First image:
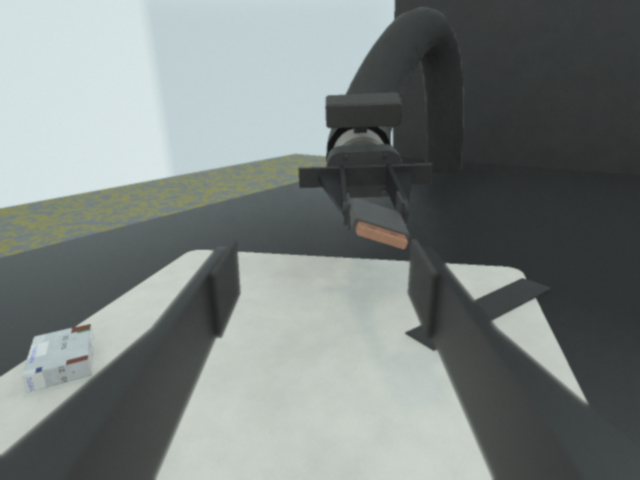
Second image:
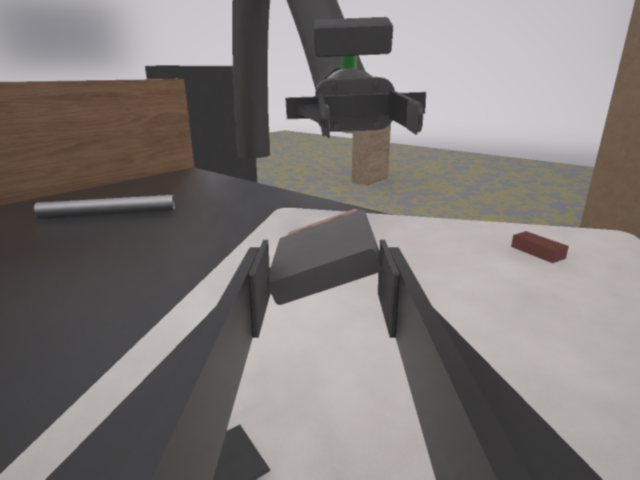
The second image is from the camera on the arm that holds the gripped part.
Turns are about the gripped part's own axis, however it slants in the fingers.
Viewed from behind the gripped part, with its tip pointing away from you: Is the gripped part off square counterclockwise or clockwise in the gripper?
counterclockwise
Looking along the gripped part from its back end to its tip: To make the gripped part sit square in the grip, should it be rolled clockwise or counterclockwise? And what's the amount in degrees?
20 degrees clockwise
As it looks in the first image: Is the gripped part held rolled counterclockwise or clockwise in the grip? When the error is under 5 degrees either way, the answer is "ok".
clockwise
